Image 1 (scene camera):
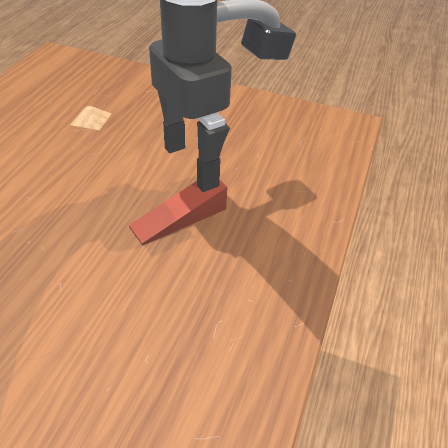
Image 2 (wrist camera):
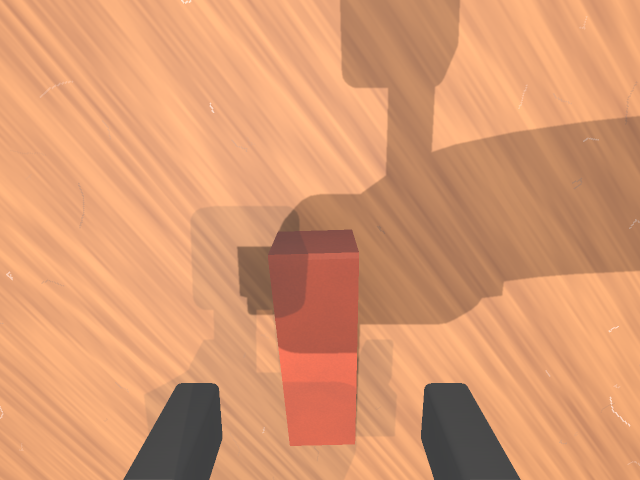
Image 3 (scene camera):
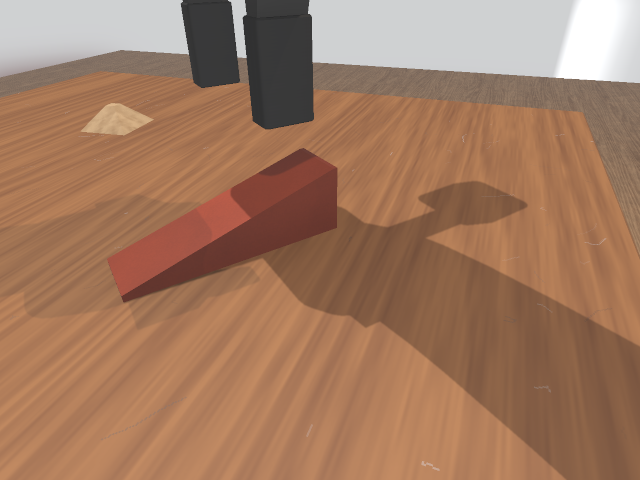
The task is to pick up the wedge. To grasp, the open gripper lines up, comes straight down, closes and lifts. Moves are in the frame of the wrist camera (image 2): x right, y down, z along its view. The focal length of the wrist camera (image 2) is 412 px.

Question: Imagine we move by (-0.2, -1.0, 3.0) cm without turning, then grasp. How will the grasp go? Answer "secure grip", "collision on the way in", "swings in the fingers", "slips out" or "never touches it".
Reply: never touches it

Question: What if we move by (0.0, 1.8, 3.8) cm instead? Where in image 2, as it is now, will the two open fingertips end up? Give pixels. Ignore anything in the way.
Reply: (247, 419) and (395, 419)

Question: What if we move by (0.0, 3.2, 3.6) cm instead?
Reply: (246, 461) and (396, 461)

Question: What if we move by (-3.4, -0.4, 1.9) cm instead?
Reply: (124, 371) and (294, 371)

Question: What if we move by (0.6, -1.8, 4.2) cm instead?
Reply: (266, 314) and (410, 314)

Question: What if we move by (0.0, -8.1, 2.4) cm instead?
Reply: (239, 124) and (403, 124)

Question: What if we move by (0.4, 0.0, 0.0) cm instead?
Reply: (234, 412) and (435, 412)

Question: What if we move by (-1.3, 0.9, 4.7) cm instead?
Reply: (217, 384) and (357, 384)
